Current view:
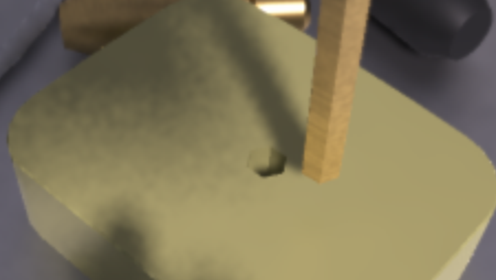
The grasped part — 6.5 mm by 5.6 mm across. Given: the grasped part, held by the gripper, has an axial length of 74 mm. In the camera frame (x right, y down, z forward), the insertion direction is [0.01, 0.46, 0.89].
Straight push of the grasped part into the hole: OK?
No. Tilt the grasped part's back end 3° to the far side, pivoting on its bottom. Twist it 6° clockwise, as seen from its back end. Shift the grasped part 8.6 mm left and 5.6 mm to the far side. Then slide it straight in.
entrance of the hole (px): (266, 161)
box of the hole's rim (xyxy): [246, 146, 286, 177]
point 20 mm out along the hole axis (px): (276, 73)
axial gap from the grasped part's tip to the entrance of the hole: 6.9 mm
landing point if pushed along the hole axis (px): (315, 196)
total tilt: 3°
